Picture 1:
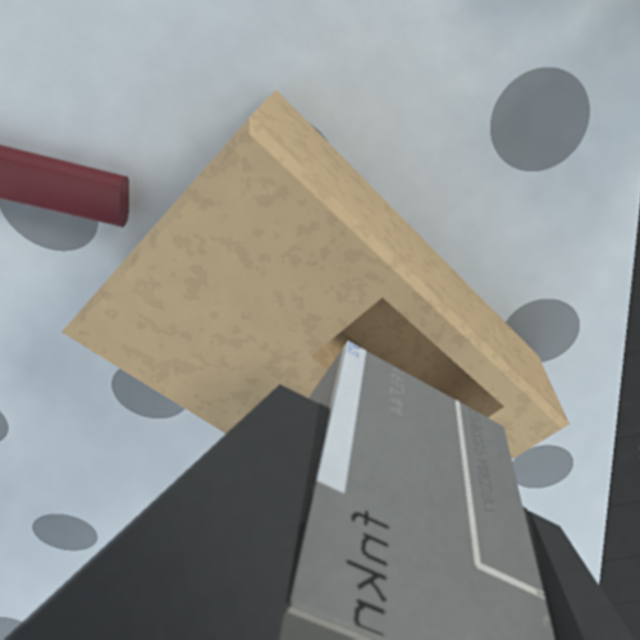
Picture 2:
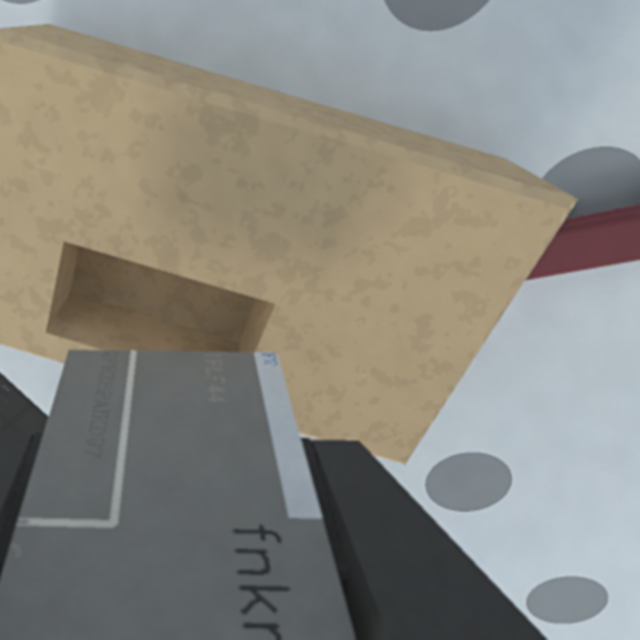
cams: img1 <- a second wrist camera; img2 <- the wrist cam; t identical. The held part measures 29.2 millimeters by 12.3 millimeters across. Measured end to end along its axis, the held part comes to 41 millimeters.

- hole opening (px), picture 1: [411, 382]
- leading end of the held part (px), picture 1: [407, 410]
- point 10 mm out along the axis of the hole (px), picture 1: [415, 420]
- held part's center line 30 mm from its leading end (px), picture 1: [404, 585]
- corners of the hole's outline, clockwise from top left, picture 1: [310, 356], [382, 297], [504, 406], [435, 451]
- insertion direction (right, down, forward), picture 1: [-0.04, -0.54, 0.84]
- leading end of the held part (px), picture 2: [171, 384]
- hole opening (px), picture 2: [155, 319]
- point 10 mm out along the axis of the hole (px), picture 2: [146, 352]
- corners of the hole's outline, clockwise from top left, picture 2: [63, 241], [275, 303], [239, 390], [45, 333]
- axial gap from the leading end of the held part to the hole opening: 12.8 mm
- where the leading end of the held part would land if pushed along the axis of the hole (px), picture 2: [180, 338]
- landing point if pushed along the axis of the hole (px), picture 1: [403, 361]
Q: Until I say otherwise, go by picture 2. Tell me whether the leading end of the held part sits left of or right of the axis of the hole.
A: right
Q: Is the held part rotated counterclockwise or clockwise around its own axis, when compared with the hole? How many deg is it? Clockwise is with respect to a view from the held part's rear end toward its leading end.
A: counterclockwise, 15°
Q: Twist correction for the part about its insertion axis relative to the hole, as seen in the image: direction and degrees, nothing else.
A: clockwise 15°
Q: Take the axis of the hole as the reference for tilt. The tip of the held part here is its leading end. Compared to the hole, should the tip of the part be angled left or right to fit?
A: Right.
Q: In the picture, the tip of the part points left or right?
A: left
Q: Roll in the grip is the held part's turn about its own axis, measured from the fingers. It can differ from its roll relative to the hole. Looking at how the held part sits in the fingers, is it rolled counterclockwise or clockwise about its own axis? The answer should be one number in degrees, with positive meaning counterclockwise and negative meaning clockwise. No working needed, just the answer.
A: 0
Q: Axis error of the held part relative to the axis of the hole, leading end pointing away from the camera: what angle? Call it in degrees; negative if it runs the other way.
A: -1
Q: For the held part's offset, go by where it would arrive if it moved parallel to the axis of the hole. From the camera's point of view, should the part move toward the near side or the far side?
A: Toward the near side.
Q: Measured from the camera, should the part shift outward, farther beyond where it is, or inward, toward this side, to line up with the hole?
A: Inward
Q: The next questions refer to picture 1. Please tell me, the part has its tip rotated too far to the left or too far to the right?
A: Too far to the right.
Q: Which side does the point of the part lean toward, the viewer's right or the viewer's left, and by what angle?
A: The viewer's right, 4°
